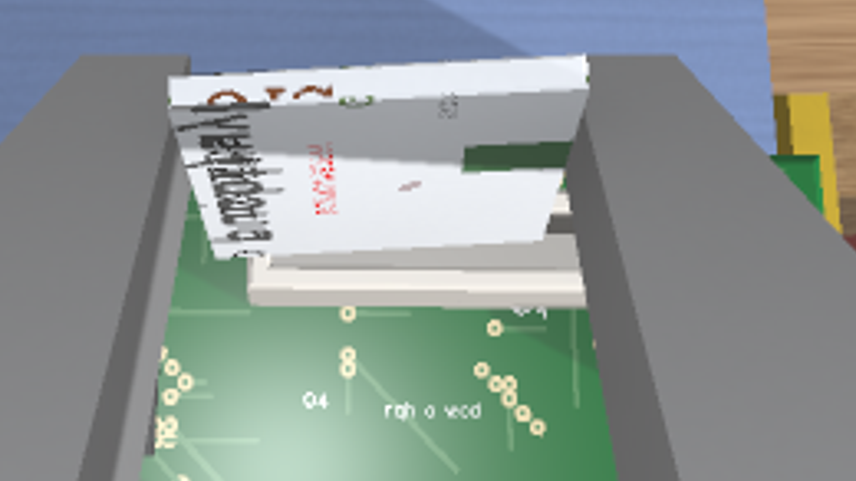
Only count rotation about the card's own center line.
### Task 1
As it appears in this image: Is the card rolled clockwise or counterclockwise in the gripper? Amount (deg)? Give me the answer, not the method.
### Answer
Counterclockwise, 3°
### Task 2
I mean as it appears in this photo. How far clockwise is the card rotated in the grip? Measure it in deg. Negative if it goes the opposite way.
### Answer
-3
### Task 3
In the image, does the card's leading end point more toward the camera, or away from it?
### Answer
Away
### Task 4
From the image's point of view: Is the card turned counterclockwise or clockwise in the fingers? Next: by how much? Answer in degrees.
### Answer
Counterclockwise, 3°
